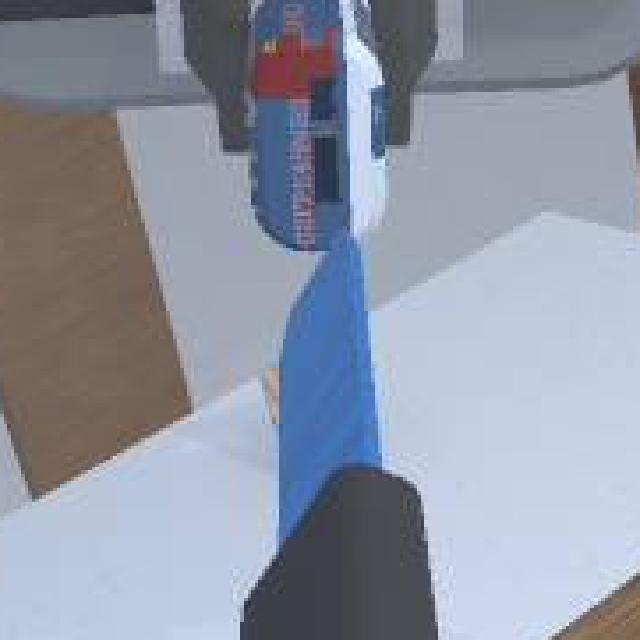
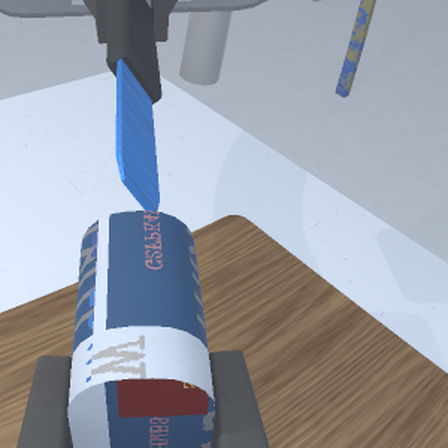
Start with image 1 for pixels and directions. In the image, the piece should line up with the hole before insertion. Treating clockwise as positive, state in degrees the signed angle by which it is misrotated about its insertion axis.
+31°
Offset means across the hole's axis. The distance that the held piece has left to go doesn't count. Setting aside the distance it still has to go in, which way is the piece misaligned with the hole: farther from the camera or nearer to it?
Farther
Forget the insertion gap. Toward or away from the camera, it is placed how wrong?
Too far away from the camera
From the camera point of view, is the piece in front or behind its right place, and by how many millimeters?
Behind, 5.6 mm
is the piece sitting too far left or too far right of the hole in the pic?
too far left
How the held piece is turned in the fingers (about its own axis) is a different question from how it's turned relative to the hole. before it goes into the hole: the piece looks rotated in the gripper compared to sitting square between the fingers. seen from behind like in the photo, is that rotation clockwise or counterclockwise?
clockwise
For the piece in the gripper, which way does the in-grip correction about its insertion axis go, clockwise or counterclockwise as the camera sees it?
counterclockwise
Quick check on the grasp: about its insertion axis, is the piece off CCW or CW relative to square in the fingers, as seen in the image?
CW
